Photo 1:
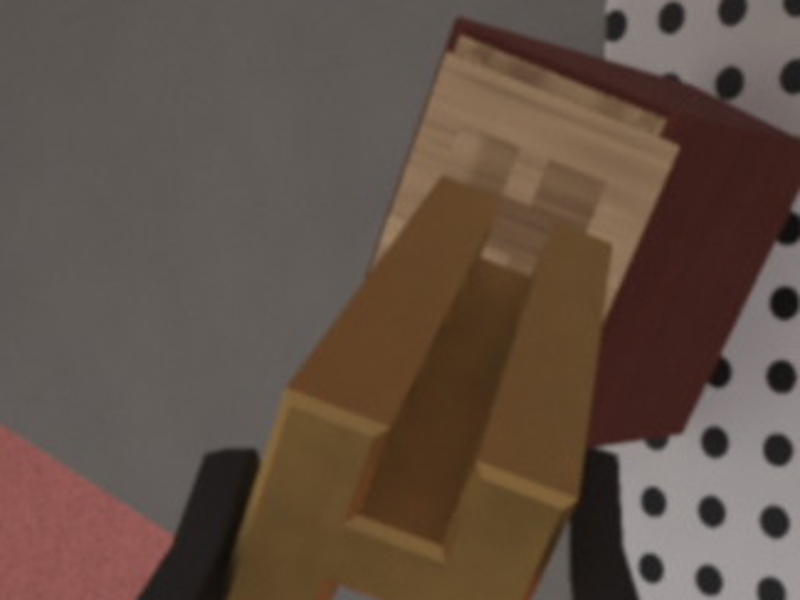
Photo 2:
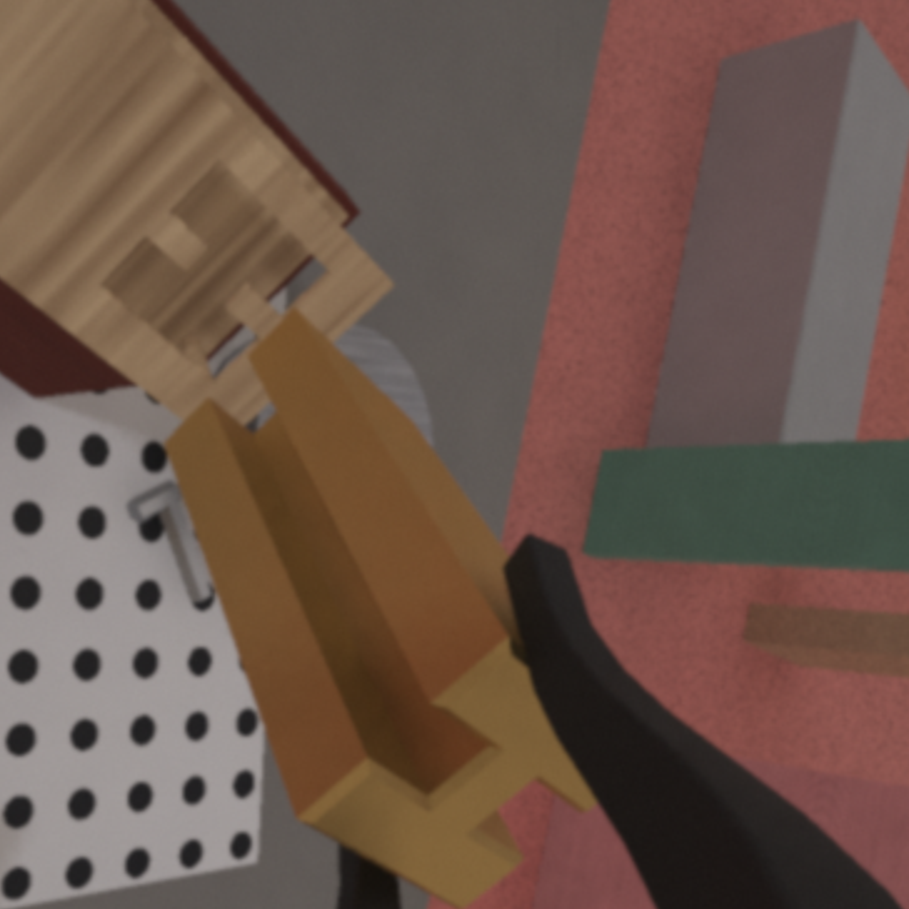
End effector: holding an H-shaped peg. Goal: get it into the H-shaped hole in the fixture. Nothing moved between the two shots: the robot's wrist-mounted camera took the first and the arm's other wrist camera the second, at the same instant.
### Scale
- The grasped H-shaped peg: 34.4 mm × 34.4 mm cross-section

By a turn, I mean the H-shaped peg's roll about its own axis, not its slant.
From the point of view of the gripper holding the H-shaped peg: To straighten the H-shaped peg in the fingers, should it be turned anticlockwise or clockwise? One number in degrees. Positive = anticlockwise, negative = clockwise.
21.4
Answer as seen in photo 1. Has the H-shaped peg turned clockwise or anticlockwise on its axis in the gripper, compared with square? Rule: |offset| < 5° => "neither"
clockwise
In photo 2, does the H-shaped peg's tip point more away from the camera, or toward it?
away
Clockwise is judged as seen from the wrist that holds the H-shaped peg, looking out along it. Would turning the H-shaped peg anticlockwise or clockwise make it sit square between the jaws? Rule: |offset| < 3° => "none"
anticlockwise
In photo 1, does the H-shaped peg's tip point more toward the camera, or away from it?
away
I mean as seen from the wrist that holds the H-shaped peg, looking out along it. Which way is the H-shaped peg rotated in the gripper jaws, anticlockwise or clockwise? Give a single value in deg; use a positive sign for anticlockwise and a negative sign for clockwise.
-21.4
